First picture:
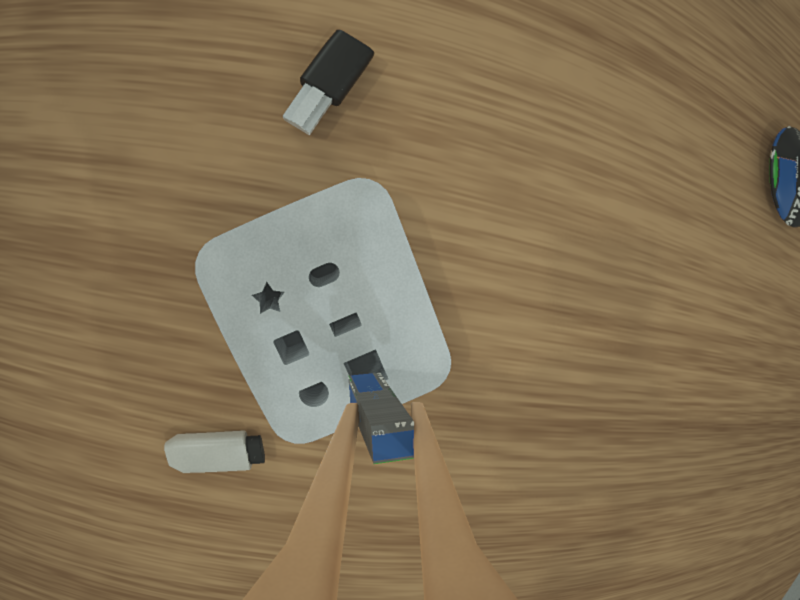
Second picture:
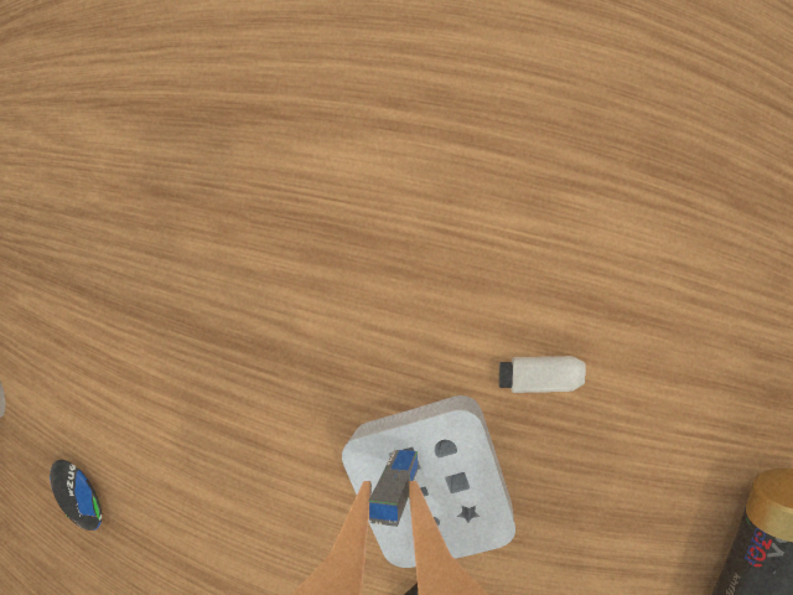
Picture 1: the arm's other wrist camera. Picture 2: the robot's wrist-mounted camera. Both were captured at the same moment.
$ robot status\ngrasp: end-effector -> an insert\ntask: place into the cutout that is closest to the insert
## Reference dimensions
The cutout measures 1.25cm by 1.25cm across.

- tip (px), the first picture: (365, 389)
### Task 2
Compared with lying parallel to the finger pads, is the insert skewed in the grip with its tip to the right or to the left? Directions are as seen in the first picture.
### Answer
left
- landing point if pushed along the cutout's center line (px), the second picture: (407, 454)
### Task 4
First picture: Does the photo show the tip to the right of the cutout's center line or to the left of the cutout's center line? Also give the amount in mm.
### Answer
left, 2.3 mm
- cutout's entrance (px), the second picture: (404, 461)
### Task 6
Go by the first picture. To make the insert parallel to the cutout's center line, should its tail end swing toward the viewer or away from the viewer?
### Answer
away
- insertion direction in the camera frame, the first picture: [-0.19, -0.21, 0.96]
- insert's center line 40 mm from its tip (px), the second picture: (385, 509)
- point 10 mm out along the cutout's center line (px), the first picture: (369, 381)
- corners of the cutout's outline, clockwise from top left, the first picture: (343, 363), (375, 349), (388, 379), (356, 392)
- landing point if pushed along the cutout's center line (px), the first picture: (362, 381)
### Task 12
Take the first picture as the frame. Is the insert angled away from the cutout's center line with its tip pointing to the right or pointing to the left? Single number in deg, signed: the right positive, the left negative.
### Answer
-4
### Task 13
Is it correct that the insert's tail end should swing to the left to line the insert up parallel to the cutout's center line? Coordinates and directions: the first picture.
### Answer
yes
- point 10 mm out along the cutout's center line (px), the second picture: (401, 470)
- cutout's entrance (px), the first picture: (366, 371)
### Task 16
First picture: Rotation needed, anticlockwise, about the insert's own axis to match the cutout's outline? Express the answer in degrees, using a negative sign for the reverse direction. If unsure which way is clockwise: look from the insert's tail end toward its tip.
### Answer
20
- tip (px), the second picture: (405, 460)
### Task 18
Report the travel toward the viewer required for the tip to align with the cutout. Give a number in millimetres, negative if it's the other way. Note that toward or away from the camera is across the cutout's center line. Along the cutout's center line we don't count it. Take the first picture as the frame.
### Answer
3.3
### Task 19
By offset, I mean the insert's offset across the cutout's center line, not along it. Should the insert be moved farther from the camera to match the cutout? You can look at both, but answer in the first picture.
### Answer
No
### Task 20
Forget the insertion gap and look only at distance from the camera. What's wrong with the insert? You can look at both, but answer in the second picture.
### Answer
Too close to the camera.
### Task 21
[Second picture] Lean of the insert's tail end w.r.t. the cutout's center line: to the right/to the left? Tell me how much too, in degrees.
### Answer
left, 2 degrees
